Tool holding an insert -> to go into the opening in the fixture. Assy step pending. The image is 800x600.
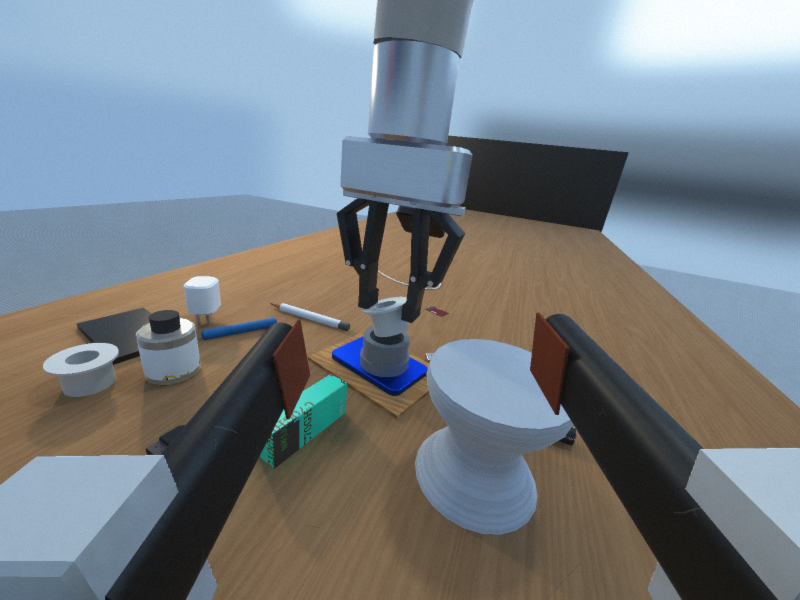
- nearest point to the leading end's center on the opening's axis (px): (387, 328)
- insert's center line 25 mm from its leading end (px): (385, 304)
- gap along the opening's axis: 8.1 mm
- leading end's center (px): (391, 329)

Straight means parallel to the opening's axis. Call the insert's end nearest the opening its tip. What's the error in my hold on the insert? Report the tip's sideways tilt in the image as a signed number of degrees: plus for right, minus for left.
19°

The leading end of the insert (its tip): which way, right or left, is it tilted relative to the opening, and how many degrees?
Right, 19°

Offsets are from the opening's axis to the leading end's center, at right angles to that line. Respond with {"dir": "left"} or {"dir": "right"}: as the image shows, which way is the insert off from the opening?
{"dir": "right"}

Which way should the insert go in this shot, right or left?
It should go left.

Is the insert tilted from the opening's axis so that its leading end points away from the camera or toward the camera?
toward

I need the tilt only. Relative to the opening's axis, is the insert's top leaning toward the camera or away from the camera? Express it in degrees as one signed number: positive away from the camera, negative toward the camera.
9
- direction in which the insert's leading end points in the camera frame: [0.22, 0.95, 0.23]
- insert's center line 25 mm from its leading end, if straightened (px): (394, 305)
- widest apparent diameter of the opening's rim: 34 px
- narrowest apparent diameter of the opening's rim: 17 px
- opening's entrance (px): (387, 335)
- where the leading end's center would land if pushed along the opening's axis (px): (390, 337)

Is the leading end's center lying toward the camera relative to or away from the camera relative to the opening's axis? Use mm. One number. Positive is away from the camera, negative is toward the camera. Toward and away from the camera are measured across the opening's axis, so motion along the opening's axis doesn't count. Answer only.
-2.4

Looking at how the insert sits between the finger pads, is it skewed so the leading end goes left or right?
right
